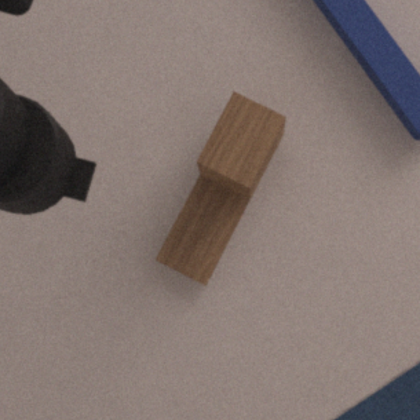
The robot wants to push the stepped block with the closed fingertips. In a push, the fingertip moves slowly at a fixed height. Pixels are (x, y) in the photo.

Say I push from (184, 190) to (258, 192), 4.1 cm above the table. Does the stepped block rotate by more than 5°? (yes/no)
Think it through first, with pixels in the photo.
In the photo, it goes mostly right.
The center of mass is at (234, 163).
The push's line passes below the center of mass.
Pushing right, below the center of mass, turns it counterclockwise.
Answer: yes
